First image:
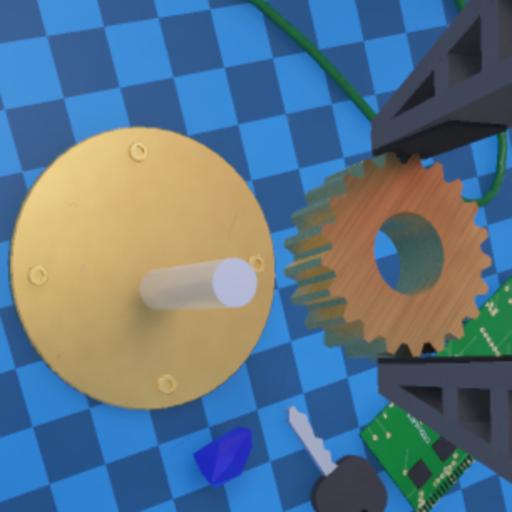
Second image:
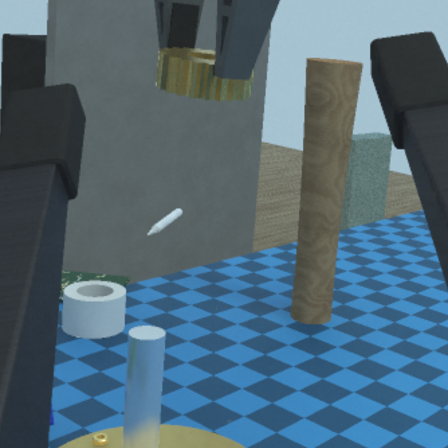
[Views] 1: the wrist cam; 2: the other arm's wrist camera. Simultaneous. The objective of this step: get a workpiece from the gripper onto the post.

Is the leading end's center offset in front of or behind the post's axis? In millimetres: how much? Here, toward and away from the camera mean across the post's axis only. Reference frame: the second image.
7.9 mm behind

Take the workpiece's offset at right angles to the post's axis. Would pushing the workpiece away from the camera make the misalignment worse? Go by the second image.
Yes

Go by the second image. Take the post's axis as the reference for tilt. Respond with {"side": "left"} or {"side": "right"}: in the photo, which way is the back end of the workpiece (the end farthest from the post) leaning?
{"side": "right"}

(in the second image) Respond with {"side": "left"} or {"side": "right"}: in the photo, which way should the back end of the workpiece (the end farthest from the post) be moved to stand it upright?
{"side": "left"}

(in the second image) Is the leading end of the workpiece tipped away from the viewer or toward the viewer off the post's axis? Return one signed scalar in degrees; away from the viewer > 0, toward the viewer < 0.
5

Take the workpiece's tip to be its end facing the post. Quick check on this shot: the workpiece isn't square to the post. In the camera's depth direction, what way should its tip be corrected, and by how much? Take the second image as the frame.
Toward the camera, 5°

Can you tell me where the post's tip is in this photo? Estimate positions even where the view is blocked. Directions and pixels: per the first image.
x=235, y=282

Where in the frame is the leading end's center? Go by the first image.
x=367, y=265

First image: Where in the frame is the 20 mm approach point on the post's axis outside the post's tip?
x=272, y=279

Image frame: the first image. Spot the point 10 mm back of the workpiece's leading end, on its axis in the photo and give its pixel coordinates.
x=403, y=255

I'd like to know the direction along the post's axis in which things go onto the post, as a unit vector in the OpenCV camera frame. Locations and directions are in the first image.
[-0.41, -0.05, 0.91]

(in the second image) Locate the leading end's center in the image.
x=203, y=90

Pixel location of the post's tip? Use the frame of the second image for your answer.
x=147, y=332

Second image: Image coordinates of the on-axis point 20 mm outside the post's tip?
x=150, y=276

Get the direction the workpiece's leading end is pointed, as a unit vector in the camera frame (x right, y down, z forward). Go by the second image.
[-0.15, 0.96, 0.24]

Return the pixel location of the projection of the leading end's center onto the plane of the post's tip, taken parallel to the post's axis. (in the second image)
x=187, y=325

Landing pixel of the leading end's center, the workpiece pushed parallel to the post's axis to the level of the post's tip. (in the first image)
x=178, y=284
